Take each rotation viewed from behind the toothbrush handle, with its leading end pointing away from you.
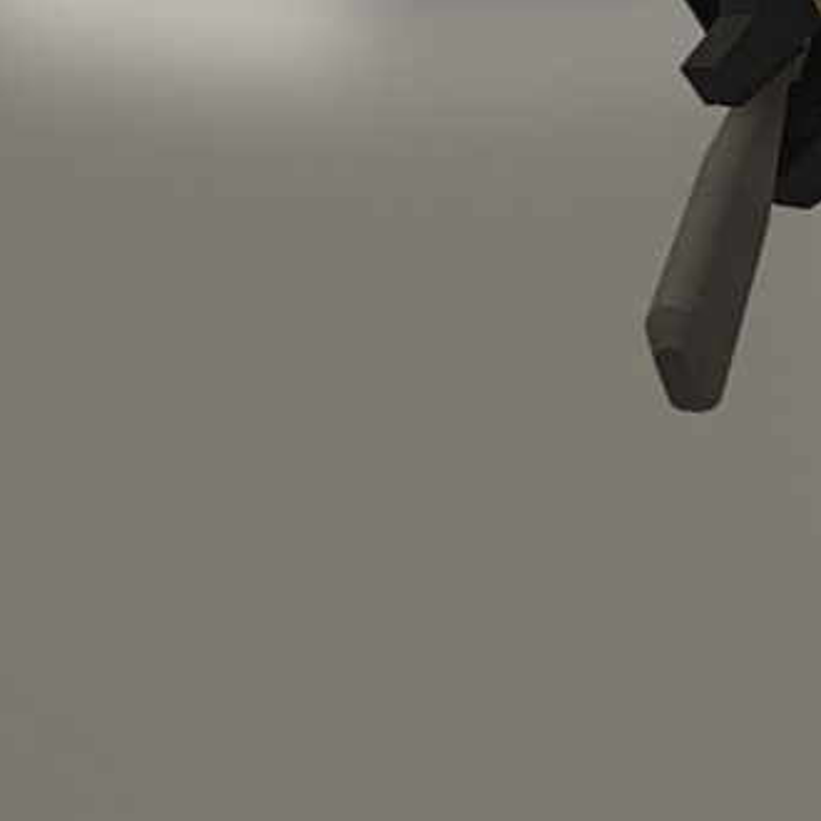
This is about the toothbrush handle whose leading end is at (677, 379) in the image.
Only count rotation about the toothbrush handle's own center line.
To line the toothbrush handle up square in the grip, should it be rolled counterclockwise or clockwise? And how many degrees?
Clockwise, 16°

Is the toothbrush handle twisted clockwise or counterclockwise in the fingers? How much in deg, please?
Counterclockwise, 16°

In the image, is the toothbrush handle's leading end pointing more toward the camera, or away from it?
Toward
